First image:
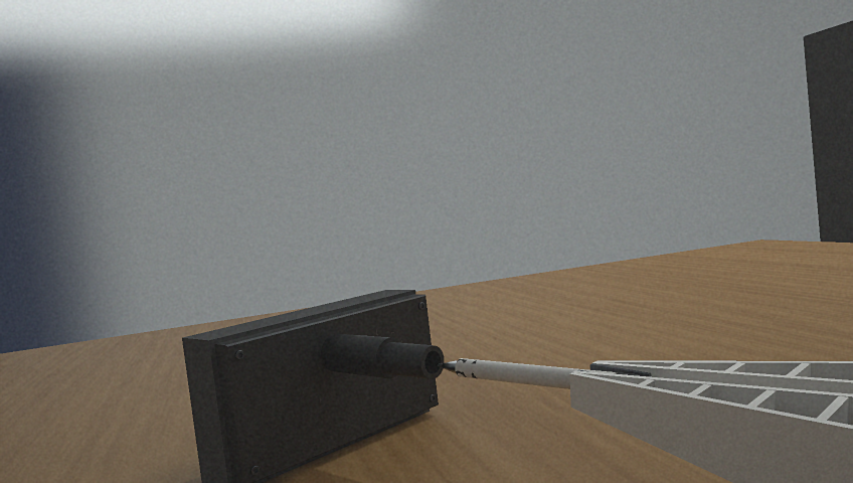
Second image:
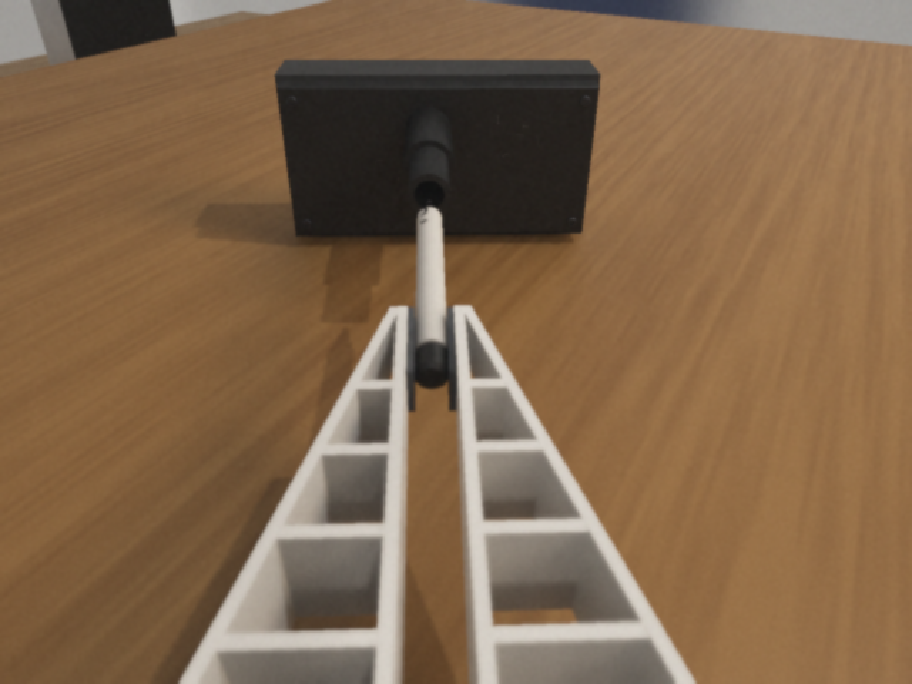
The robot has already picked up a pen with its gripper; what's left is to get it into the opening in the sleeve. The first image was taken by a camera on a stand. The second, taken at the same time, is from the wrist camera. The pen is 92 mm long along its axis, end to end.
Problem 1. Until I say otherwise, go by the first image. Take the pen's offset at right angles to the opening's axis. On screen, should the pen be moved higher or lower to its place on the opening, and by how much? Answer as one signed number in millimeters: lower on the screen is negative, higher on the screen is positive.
+1.0 mm
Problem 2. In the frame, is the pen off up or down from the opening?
down
